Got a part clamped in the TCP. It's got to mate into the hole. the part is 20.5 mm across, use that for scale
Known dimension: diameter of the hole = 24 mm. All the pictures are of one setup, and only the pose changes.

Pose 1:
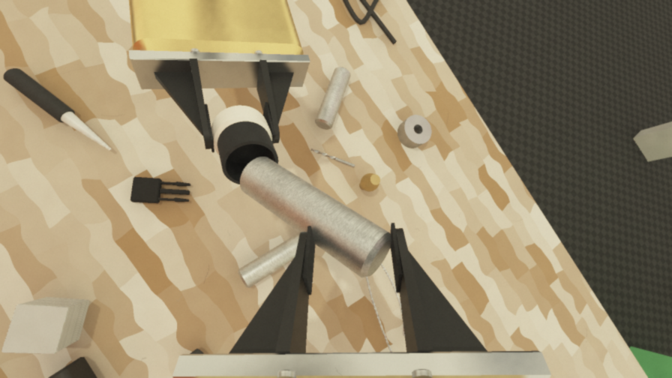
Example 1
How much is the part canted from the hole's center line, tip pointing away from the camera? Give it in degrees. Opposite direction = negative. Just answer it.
-2
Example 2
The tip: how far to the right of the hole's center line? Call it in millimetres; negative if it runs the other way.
0.2
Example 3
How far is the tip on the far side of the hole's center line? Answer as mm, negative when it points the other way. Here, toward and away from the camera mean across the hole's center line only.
2.9
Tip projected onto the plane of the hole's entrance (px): [252, 168]
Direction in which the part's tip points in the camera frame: [-0.77, -0.46, 0.44]
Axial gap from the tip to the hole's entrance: 4.3 mm

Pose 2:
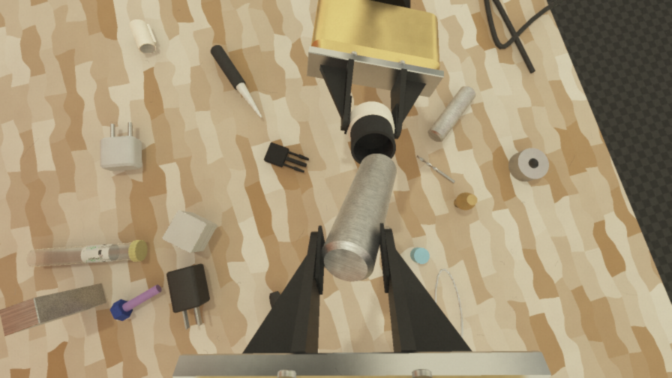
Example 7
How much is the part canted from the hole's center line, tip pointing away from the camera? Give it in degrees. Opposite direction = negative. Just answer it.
13
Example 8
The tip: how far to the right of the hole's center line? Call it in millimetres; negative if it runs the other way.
1.7
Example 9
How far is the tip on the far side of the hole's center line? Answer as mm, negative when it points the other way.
-1.1
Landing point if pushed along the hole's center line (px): [375, 148]
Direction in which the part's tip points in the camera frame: [0.28, -0.53, 0.80]
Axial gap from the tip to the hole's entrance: 19.1 mm

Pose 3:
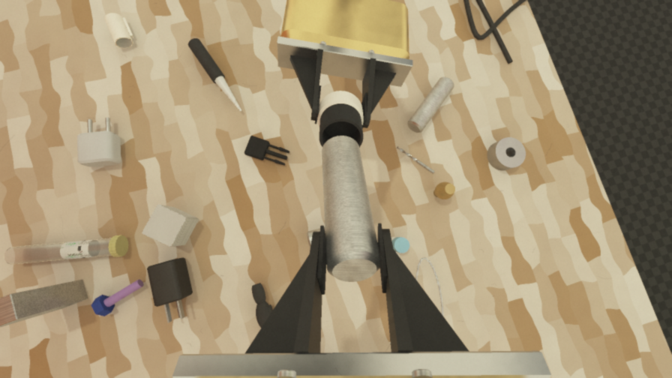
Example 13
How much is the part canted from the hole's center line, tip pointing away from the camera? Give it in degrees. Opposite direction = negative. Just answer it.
0
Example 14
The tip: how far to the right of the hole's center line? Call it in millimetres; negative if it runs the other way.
-0.6
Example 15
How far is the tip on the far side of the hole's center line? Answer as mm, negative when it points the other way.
-8.7
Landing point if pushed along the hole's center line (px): [339, 126]
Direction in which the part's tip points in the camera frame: [-0.06, -0.70, 0.71]
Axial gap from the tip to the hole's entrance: 22.5 mm
